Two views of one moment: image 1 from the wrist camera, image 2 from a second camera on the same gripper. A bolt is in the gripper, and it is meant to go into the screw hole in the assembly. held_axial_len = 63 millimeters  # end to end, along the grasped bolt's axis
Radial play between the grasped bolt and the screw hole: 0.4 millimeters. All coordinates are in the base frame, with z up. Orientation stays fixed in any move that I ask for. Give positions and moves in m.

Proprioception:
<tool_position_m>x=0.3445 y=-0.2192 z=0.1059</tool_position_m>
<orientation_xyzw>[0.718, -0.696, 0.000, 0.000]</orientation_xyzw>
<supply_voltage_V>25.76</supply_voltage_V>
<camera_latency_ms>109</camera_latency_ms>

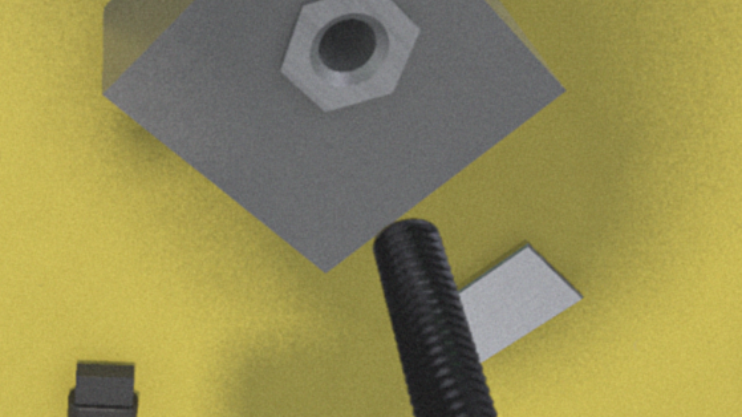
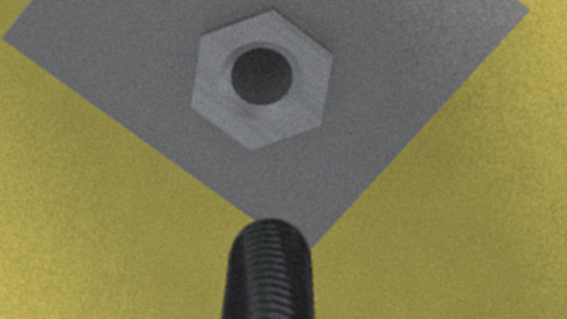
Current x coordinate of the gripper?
0.3445 m
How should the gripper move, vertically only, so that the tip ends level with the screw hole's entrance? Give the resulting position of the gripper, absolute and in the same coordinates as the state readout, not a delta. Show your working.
Now at x=0.3445 y=-0.2192 z=0.1059
Move by x=0.0000 y=0.0000 z=-0.0566
x: 0.3445 + 0.0000 = 0.3445
y: -0.2192 + 0.0000 = -0.2192
z: 0.1059 - 0.0566 = 0.0493
=> x=0.3445 y=-0.2192 z=0.0493
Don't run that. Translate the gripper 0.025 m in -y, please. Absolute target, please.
x=0.3445 y=-0.2442 z=0.1059
